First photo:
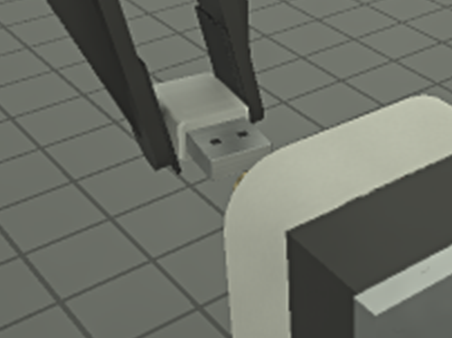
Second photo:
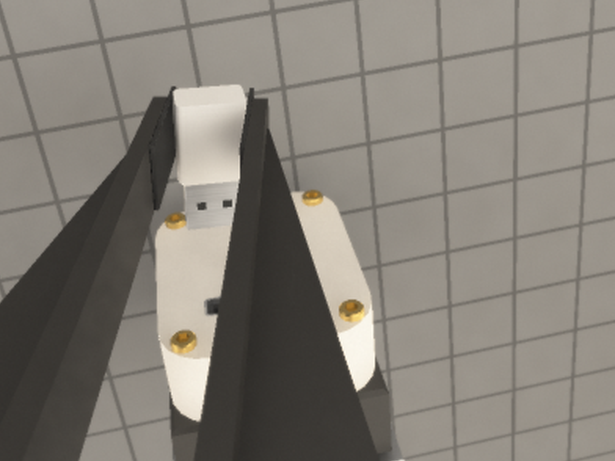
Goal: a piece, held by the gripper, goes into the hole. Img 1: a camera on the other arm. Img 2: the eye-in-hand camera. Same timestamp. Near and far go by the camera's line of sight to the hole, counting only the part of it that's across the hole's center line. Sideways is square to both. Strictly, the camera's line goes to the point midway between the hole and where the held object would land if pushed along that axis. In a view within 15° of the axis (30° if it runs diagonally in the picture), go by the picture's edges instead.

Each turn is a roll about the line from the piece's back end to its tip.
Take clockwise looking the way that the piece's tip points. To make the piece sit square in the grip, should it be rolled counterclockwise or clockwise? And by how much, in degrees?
Clockwise, 13 degrees

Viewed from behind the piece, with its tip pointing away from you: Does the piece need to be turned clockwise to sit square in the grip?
Yes

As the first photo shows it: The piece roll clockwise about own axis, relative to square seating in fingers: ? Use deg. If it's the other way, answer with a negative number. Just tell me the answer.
13
